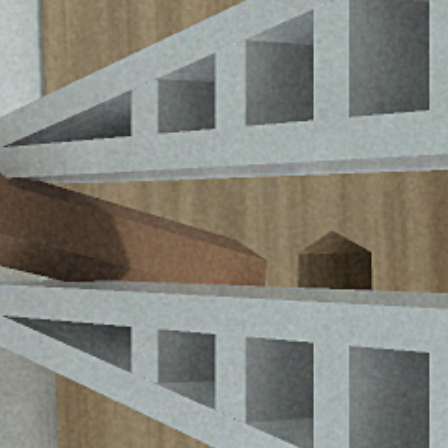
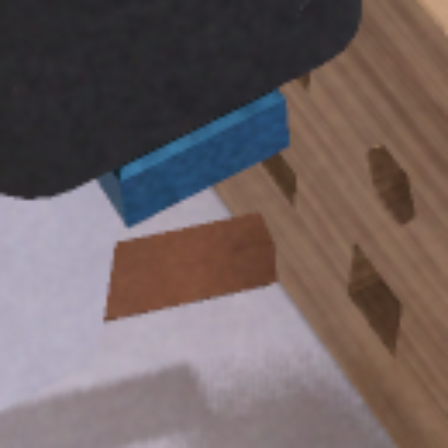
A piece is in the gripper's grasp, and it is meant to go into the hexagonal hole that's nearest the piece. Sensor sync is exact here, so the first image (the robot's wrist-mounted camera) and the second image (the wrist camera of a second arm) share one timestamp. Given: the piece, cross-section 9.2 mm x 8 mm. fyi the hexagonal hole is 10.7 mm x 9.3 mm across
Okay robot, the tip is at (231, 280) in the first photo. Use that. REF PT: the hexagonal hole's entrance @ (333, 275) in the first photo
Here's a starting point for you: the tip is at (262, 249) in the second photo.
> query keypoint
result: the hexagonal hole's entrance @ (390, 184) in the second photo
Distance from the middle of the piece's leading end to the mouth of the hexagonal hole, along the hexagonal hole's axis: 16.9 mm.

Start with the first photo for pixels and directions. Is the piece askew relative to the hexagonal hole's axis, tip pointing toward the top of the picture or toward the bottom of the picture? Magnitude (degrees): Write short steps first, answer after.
Tip at (231, 280)
30 mm back along its center line: (66, 235)
If it were straight, that would be at (51, 286)
The difference has a component of 50.7 px toward the top of the picture
At about 9.93 px/mm, that's 50.7 / 9.93 = 5.1 mm
Its tail end leans asin(5.1 / 30) = 10° that way, so its tip points toward the bottom of the picture
Answer: 10° down
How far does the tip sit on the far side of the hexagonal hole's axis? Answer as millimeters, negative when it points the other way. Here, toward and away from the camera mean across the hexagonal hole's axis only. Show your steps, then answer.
The first photo: tip at (231, 280), hexagonal hole at (333, 275)
The second photo: tip at (262, 249), hexagonal hole at (390, 184)
Let g be the gap along the axis, d the offset away from the first photo's camera, and s the offset downward in the first photo
s ≈ 0.0 mm
In the first photo it looks 10.3 mm out along the axis: 0.52 g + 0.86 d = 10.3
In the second photo it looks 16.1 mm out along the axis: 0.92 g + 0.33 d - 0.23 s = 16.1
Solving: g = 16.9 mm, d = 1.8 mm
Answer: 1.8
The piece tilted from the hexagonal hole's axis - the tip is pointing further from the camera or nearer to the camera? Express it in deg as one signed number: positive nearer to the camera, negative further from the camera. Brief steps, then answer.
Tip at (231, 280)
30 mm back along its center line: (66, 235)
If it were straight, that would be at (51, 286)
The difference has a component of 14.4 px nearer to the camera
At about 7.92 px/mm, that's 14.4 / 7.92 = 1.8 mm
Its tail end leans asin(1.8 / 30) = 3° that way, so its tip points further from the camera
Answer: -3
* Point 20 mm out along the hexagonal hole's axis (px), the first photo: (230, 279)
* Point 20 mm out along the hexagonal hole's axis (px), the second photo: (240, 248)
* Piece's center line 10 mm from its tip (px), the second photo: (179, 267)
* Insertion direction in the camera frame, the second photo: [0.88, -0.31, 0.35]
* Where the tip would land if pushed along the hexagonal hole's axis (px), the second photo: (389, 195)
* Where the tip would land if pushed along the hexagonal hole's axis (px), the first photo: (318, 276)
